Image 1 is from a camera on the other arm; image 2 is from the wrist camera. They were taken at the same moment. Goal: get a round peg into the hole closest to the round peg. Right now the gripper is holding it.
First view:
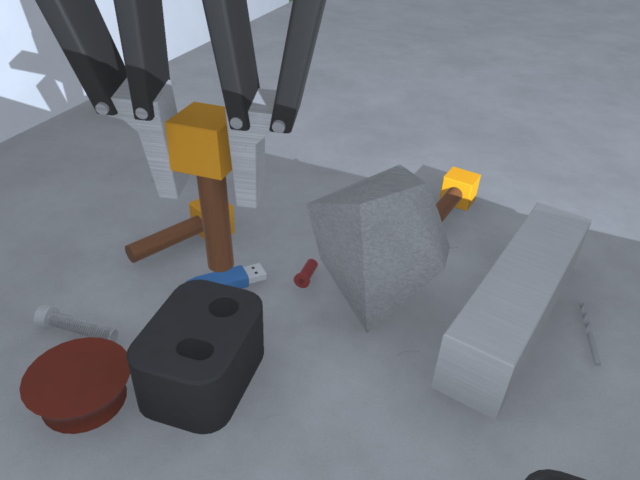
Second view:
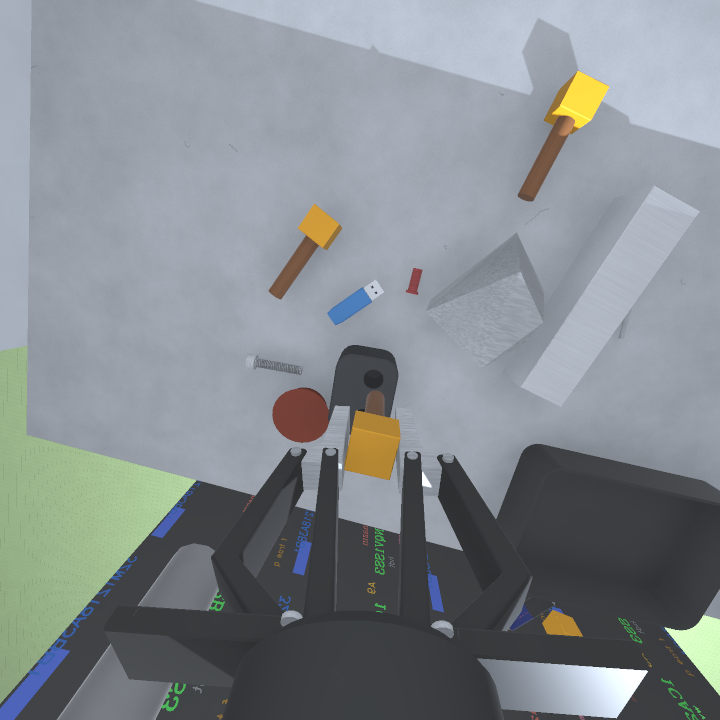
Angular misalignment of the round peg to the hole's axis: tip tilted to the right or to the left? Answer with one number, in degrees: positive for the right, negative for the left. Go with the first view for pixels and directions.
1.3
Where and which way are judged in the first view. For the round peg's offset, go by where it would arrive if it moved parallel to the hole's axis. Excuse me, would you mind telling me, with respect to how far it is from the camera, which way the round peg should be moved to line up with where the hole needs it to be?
Farther from the camera
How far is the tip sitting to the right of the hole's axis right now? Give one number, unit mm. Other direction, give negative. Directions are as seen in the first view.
0.4
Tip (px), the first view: (221, 264)
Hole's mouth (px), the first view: (223, 306)
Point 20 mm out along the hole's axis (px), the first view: (221, 274)
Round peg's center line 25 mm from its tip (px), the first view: (215, 218)
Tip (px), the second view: (375, 398)
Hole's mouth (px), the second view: (373, 379)
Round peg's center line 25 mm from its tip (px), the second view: (374, 413)
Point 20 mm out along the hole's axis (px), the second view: (373, 388)
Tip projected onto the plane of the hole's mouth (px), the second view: (375, 384)
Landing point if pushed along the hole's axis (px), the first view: (224, 312)
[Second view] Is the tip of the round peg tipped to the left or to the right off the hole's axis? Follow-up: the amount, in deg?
1.4 degrees right
